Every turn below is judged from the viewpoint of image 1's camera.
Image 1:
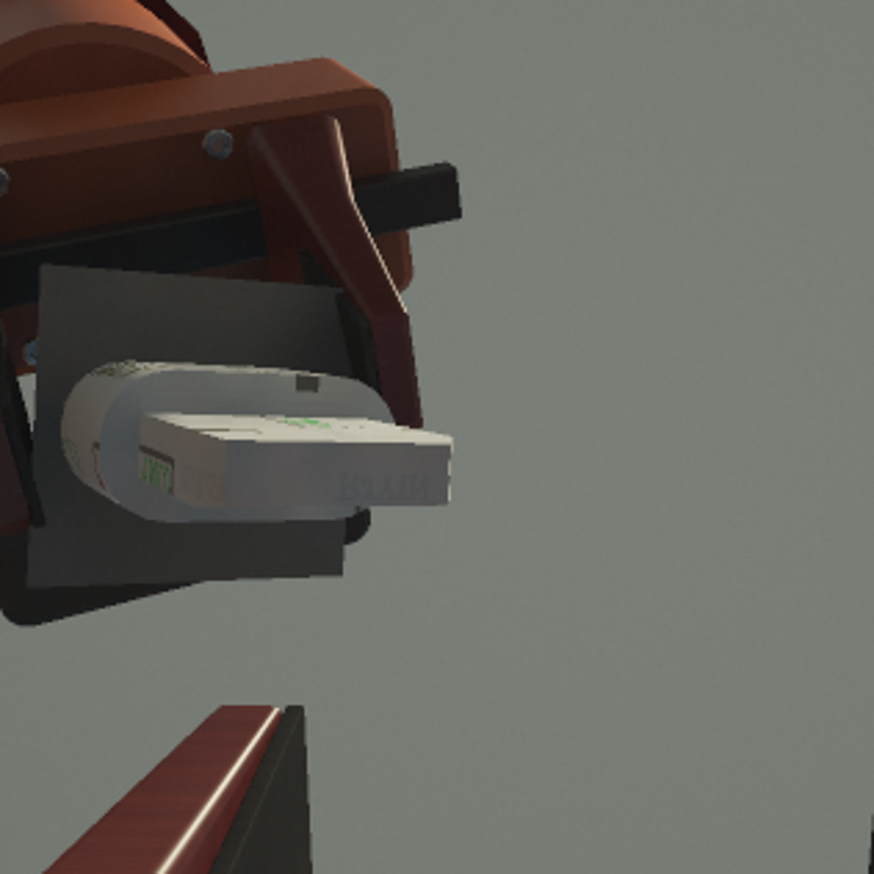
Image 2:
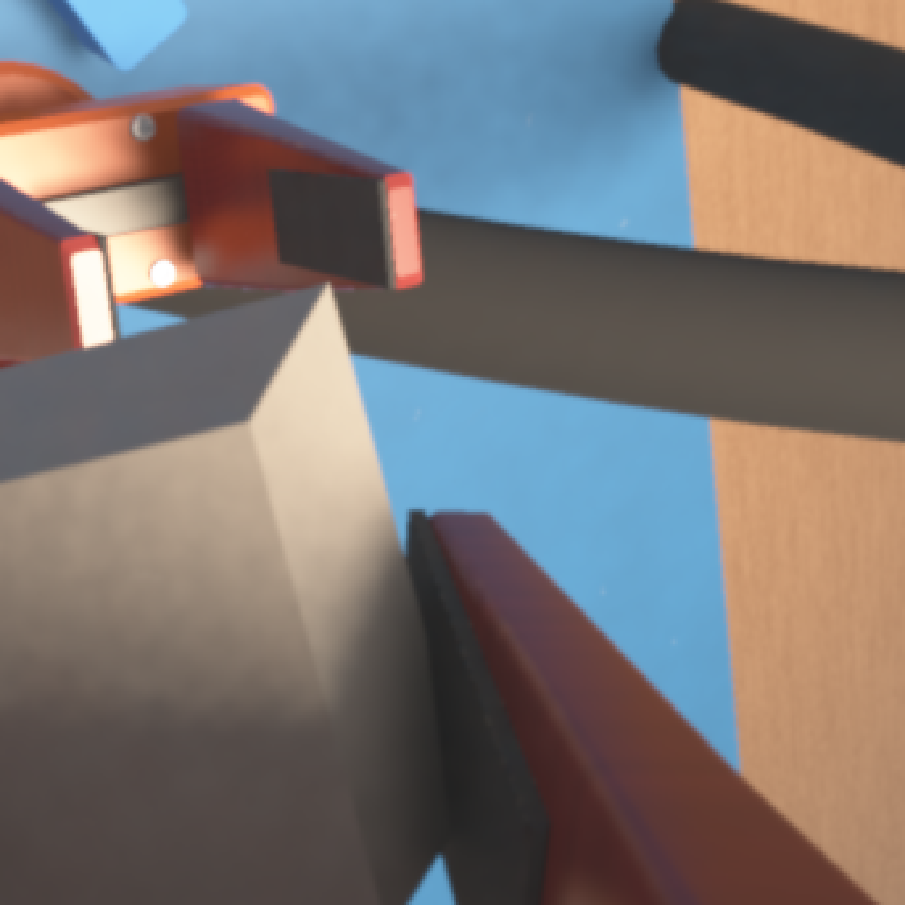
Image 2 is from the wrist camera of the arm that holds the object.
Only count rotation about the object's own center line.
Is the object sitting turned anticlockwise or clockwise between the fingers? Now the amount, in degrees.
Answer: 16° clockwise
